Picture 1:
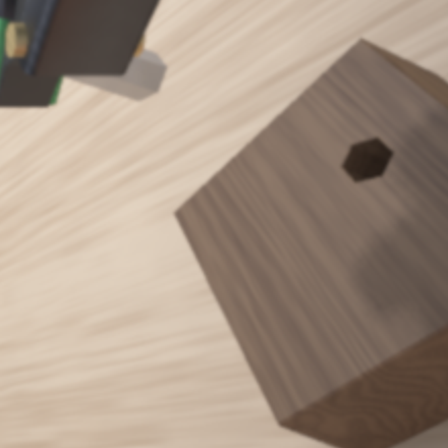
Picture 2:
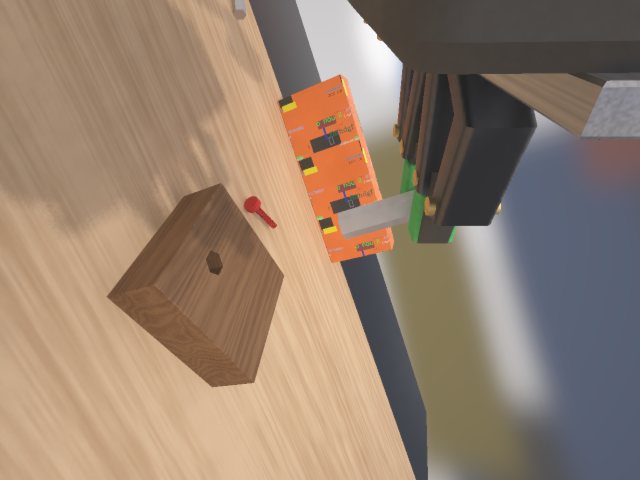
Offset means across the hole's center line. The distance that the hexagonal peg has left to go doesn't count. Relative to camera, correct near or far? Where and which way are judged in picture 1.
Far
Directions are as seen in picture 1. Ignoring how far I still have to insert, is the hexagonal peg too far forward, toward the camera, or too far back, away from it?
It's too far forward.
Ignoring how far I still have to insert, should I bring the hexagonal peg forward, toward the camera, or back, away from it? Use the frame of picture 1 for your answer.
I should bring it back.
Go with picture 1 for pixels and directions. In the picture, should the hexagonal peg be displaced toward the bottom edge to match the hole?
No
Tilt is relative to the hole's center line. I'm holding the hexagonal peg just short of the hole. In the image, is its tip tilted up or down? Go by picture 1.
Up
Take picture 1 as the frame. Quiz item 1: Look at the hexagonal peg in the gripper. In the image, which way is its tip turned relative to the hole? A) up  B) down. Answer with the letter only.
A
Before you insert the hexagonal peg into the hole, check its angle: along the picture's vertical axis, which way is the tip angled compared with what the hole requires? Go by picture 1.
Up
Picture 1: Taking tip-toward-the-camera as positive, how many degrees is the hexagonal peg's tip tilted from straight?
-6 degrees
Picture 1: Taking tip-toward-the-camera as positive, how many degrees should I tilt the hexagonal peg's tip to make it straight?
6 degrees
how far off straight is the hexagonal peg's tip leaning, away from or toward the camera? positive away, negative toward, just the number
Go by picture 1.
+6°
